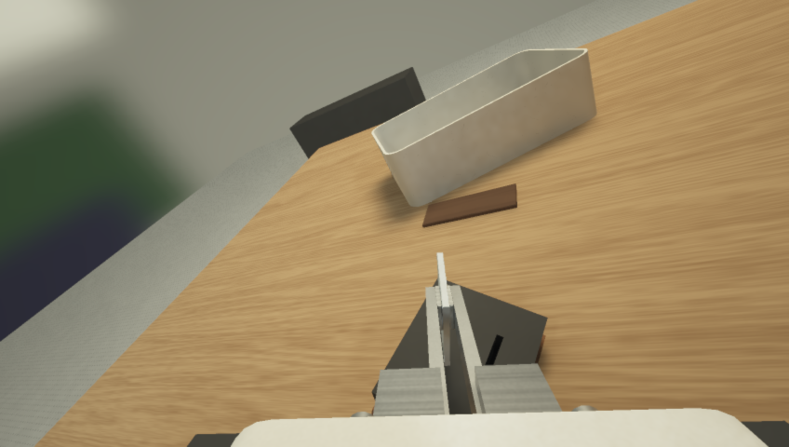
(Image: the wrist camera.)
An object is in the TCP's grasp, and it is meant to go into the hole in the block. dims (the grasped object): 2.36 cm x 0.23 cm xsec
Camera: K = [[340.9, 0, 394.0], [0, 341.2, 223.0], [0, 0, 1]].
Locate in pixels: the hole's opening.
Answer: x=491, y=359

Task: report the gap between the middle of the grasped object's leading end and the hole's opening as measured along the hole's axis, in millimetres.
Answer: 9 mm

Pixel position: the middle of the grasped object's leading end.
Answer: x=444, y=339

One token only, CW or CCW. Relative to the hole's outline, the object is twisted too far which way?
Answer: CCW

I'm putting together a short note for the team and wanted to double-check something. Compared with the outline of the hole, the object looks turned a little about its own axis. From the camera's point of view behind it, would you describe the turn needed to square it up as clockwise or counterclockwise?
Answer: Clockwise

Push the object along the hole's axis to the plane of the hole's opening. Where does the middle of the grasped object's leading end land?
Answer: x=444, y=348

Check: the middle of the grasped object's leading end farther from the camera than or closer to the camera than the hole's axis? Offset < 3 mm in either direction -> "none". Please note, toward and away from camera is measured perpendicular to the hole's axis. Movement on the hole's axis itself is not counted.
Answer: none

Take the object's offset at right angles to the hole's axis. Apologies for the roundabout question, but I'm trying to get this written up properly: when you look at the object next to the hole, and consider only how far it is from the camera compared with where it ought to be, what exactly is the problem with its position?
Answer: It's too far from the camera

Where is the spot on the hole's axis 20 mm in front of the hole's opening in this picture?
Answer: x=495, y=336
